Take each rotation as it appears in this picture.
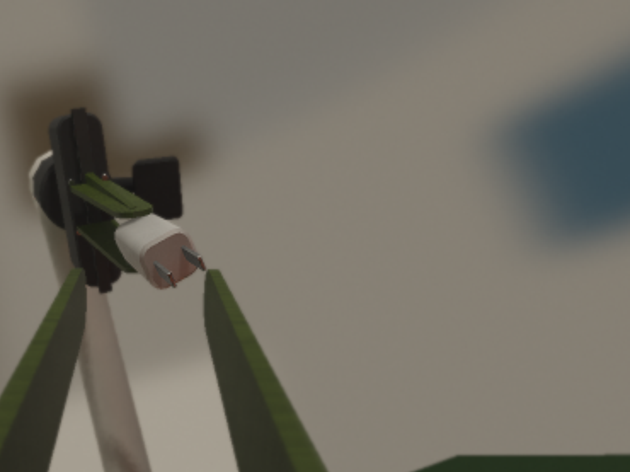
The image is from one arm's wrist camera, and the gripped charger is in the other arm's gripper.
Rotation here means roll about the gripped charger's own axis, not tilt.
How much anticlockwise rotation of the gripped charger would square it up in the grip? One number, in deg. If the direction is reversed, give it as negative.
-19
